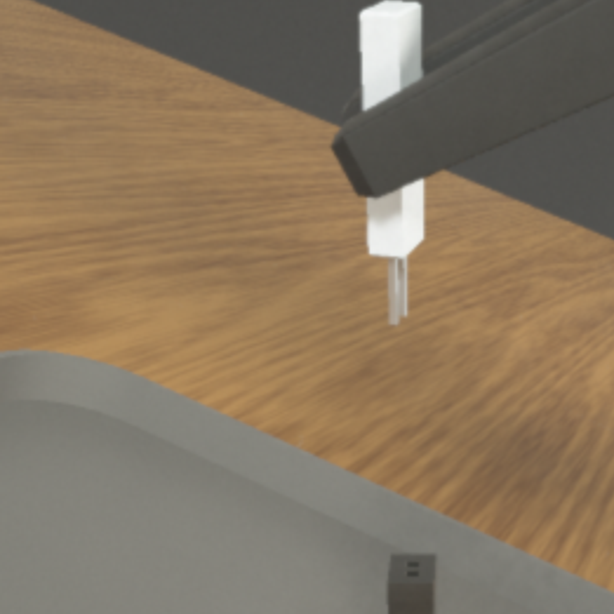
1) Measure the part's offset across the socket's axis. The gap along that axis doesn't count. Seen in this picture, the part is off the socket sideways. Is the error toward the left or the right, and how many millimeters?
Toward the left, 1 mm
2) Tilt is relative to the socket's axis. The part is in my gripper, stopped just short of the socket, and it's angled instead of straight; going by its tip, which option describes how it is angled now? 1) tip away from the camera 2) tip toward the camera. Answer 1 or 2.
1
